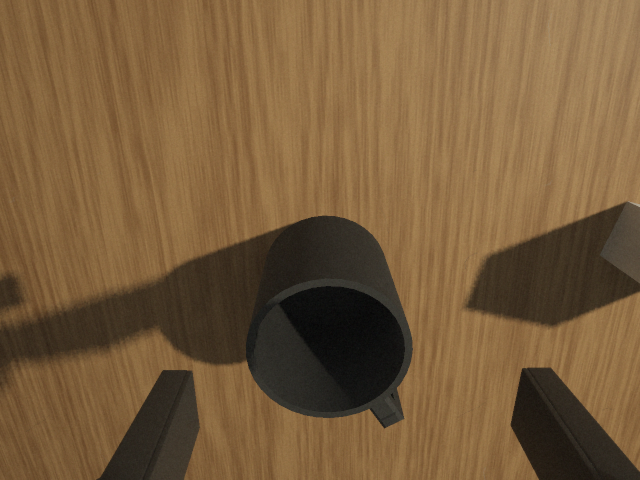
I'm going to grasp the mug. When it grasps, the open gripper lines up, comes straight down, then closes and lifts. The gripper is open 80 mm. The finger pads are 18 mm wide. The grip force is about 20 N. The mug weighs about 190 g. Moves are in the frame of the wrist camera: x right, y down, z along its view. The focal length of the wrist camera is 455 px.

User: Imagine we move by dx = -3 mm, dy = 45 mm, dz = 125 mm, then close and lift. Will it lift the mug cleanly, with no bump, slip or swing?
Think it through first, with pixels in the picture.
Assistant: Open fingertips: (254, 402) and (406, 400)
Their height above the table: 58 mm
Way in: clear.
The fingers overlap it by 21 mm from their tips.
Width at the pads: 16 mm
Once gripped, the pads press on it head-on.
Weight: about 190 g
Center of mass: (332, 309), 47 mm horizontally from the middle of where it's gripped
The pads can hold that.
Answer: Yes.

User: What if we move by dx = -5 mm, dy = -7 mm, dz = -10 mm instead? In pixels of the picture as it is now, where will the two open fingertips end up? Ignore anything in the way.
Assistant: (163, 386) and (514, 383)

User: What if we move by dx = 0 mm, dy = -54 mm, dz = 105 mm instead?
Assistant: (255, 210) and (421, 210)

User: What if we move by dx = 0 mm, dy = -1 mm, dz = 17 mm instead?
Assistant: (212, 376) and (489, 374)

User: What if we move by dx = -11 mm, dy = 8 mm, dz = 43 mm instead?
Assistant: (199, 378) and (431, 376)

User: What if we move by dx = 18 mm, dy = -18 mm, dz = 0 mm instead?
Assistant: (269, 326) and (587, 325)

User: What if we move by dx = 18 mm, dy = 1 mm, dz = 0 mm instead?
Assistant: (267, 402) and (586, 399)

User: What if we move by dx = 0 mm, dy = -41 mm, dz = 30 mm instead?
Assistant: (222, 234) and (474, 233)
